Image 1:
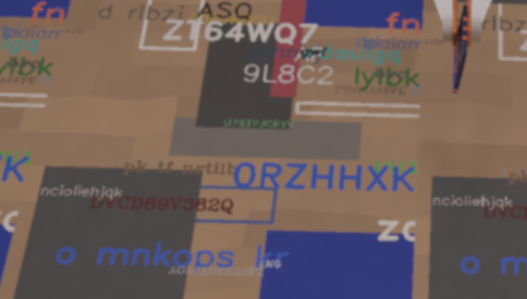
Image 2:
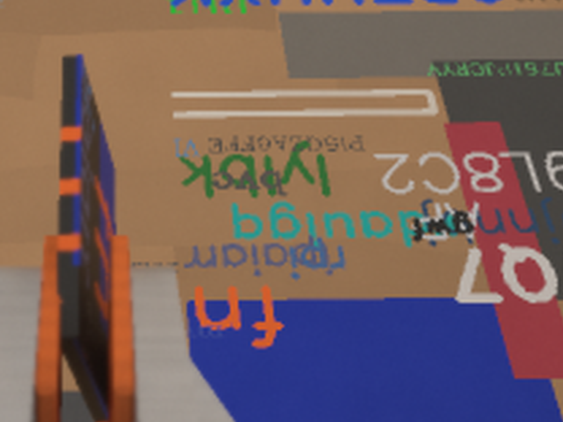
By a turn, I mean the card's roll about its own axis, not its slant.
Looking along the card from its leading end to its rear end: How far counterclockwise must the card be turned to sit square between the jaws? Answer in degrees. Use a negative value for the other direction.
10
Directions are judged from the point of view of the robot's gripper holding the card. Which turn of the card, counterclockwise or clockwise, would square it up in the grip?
Clockwise
